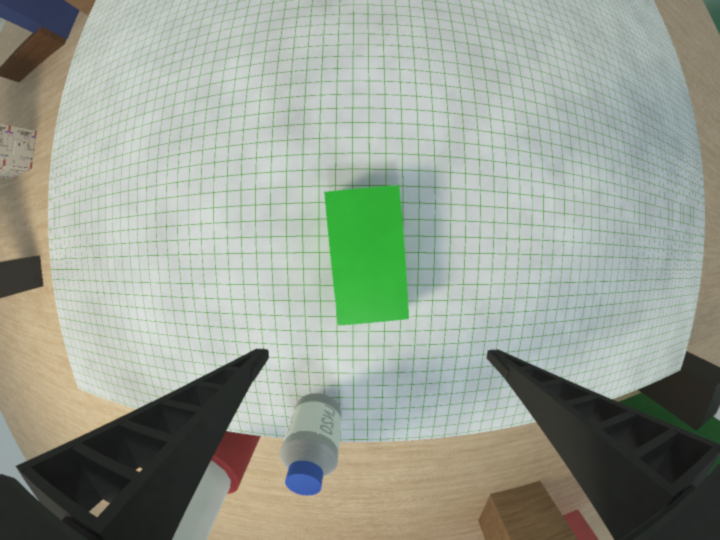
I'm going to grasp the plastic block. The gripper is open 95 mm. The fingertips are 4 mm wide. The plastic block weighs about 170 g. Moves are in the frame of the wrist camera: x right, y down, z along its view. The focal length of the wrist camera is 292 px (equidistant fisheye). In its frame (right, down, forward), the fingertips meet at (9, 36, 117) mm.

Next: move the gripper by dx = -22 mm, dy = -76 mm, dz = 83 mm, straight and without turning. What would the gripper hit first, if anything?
Nothing

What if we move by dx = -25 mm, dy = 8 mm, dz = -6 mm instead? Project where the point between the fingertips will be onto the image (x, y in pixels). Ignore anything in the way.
(319, 380)

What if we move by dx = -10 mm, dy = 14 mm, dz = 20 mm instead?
(357, 372)
